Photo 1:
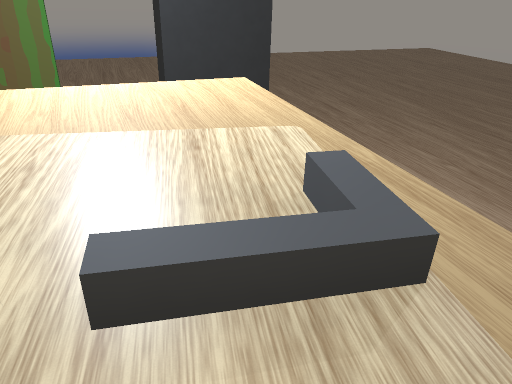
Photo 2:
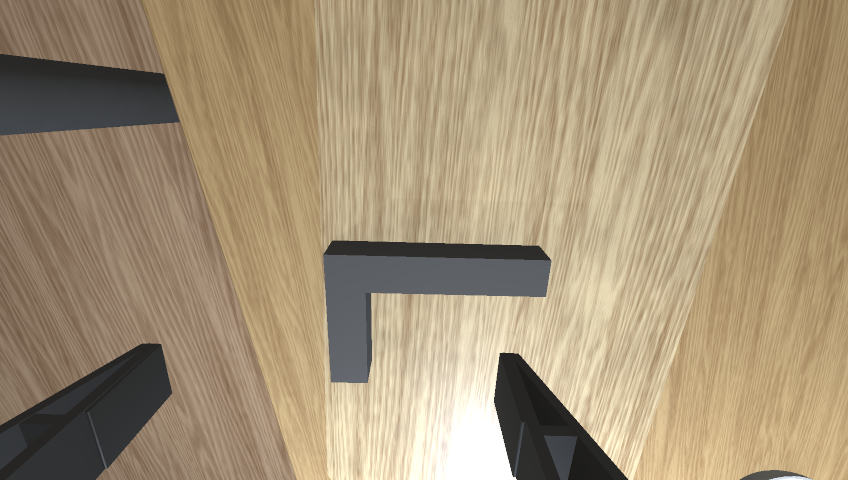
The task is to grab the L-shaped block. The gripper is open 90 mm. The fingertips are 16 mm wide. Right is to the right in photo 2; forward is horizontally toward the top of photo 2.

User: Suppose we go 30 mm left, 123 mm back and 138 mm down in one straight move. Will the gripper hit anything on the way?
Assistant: No
